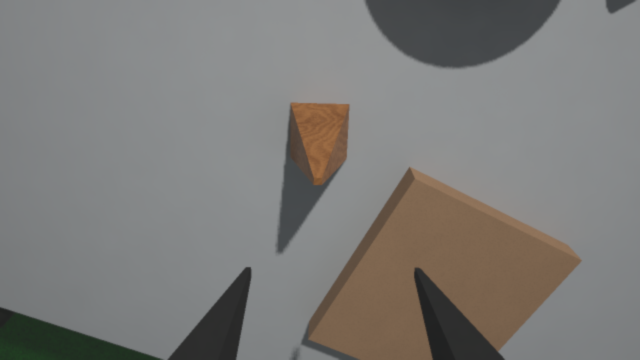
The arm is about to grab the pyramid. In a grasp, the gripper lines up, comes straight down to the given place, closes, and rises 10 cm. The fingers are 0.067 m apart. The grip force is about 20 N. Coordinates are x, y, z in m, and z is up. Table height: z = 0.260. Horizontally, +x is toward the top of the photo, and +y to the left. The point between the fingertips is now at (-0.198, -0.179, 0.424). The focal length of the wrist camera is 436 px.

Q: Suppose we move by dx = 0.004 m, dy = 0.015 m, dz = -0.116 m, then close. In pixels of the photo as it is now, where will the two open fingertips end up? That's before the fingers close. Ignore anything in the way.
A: (254, 157) and (357, 157)

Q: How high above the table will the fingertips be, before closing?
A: 0.048 m

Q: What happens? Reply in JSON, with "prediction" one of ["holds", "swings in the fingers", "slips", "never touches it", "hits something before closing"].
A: {"prediction": "holds"}

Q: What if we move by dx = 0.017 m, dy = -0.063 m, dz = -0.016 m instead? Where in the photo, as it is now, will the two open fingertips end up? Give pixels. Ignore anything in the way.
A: (402, 217) and (559, 218)

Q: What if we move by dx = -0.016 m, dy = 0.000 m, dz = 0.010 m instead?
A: (250, 317) and (415, 318)

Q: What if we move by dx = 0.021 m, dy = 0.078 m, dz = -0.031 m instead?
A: (89, 190) and (235, 191)

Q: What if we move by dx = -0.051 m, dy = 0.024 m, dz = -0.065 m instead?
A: (233, 275) and (346, 275)

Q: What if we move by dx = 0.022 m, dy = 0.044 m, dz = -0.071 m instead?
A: (187, 157) and (311, 158)

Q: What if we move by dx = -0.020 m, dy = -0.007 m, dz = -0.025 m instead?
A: (277, 273) and (416, 273)

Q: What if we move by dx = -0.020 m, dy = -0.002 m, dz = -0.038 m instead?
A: (268, 257) and (399, 257)

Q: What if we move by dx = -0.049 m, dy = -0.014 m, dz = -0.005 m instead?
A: (290, 350) and (432, 351)
